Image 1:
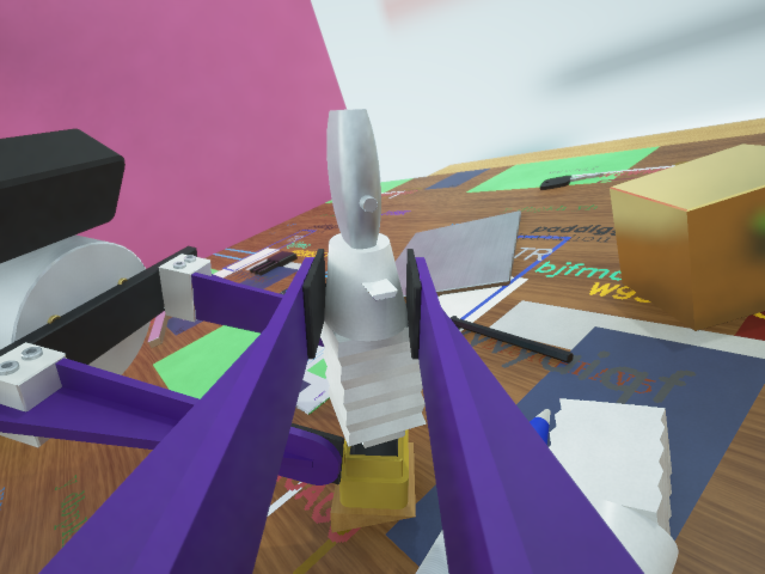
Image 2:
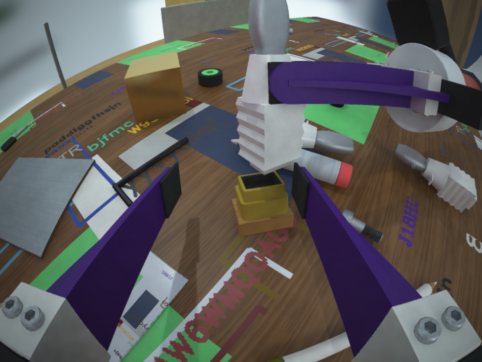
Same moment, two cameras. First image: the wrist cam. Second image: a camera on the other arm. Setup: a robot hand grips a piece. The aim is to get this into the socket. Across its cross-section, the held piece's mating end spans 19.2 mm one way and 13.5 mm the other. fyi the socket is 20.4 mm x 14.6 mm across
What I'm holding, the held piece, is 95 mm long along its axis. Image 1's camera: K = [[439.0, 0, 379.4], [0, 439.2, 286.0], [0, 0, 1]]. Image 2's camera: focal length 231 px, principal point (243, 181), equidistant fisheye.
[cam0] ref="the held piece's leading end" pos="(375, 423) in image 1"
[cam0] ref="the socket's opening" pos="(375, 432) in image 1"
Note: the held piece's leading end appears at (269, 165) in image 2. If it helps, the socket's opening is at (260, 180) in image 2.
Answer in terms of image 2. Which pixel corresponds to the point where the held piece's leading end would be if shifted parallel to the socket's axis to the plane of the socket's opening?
(269, 178)
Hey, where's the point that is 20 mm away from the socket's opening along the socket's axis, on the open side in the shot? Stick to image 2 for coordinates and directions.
(260, 148)
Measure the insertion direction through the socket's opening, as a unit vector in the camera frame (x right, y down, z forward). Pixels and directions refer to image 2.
[0.05, 0.87, 0.50]
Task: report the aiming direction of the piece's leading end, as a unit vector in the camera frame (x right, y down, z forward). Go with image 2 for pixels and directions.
[0.04, 0.83, 0.55]
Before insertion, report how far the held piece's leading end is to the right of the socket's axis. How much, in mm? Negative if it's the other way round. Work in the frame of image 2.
5
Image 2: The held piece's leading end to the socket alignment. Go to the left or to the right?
left
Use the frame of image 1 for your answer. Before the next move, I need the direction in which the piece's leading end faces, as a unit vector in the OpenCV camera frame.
[0.07, 0.92, 0.39]
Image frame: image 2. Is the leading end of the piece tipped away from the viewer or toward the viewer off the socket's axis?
away
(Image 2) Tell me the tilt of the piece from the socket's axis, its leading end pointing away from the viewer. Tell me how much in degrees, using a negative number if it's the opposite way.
4
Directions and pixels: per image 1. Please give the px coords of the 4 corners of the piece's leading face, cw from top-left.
(349, 412), (384, 402), (403, 436), (364, 448)
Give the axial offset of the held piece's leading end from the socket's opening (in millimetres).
9
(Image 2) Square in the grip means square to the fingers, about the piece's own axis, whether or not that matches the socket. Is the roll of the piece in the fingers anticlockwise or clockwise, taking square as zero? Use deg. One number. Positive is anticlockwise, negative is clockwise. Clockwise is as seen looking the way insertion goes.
19
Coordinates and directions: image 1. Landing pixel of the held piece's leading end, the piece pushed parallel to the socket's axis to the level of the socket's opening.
(375, 444)
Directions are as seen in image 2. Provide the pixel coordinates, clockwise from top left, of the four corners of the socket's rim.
(241, 176), (273, 172), (281, 183), (246, 188)
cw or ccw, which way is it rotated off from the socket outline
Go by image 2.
ccw
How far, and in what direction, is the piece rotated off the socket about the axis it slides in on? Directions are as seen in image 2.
21 degrees counterclockwise
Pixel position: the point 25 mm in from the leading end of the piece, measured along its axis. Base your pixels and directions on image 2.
(270, 124)
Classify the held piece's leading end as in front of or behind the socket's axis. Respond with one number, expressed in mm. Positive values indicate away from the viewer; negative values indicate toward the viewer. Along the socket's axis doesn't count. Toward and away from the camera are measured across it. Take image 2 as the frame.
2
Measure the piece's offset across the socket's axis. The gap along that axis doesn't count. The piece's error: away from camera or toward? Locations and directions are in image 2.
Away from the camera.
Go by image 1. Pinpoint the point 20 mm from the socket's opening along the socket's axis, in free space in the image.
(375, 384)
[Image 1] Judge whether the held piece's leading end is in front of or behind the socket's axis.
in front
